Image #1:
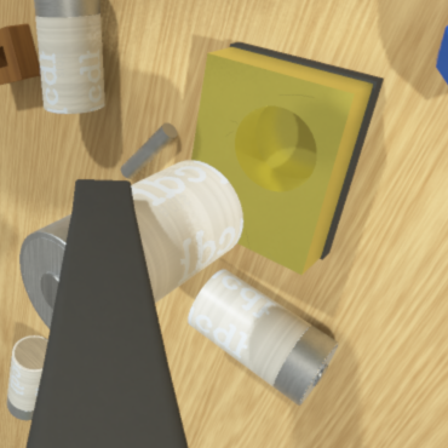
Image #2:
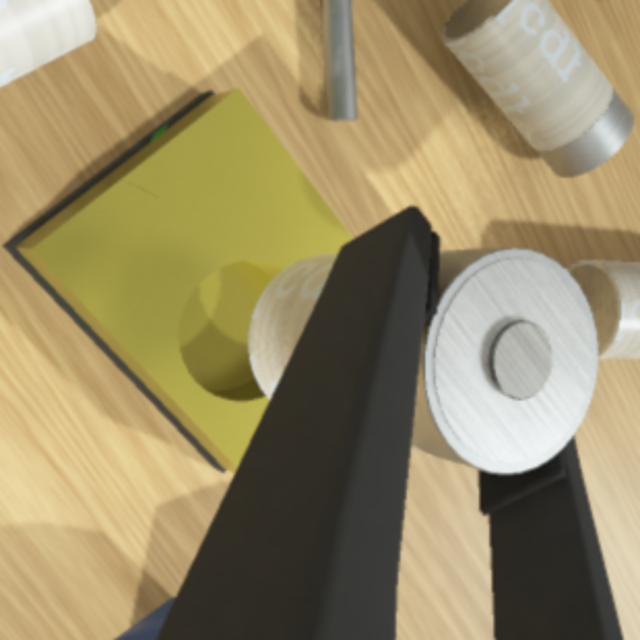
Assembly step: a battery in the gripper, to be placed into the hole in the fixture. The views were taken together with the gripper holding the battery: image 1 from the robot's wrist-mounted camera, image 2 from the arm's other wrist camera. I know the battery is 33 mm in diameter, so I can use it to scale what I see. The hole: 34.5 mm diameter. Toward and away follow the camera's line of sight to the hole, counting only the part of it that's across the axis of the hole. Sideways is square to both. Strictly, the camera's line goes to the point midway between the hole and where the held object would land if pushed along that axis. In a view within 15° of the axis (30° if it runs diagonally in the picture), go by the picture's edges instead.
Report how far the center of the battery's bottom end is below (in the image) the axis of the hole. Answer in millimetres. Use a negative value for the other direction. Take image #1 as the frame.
5
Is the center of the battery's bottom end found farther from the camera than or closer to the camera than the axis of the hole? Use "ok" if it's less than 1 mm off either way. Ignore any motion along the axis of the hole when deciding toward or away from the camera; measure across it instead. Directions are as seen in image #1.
Farther
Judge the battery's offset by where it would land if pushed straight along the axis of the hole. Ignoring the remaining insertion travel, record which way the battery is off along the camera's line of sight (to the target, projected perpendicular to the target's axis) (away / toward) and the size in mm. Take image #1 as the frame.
Away, 4 mm
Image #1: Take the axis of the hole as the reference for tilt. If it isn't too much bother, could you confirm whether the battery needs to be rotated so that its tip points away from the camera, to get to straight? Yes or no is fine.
Yes
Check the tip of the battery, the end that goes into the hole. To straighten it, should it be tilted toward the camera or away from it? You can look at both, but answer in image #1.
Away from it
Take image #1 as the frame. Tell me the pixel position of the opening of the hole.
(273, 149)
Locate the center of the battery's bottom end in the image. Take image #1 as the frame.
(200, 207)
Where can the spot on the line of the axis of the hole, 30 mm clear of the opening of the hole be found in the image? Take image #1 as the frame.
(233, 172)
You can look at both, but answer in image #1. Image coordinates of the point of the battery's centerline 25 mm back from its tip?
(150, 237)
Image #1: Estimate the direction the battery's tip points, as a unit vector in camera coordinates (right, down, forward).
[0.69, -0.32, 0.65]
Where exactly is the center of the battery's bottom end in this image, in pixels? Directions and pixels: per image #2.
(326, 336)
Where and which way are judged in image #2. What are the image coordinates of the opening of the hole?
(249, 330)
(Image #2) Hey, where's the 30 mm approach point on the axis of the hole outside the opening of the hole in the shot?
(302, 343)
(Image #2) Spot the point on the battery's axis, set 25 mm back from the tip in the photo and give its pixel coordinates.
(391, 344)
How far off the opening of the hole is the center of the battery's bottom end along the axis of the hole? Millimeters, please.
51 mm
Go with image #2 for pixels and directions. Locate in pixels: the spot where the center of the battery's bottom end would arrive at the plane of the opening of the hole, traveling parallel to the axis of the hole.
(231, 315)
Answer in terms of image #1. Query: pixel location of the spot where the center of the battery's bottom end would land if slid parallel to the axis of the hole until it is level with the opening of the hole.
(272, 164)
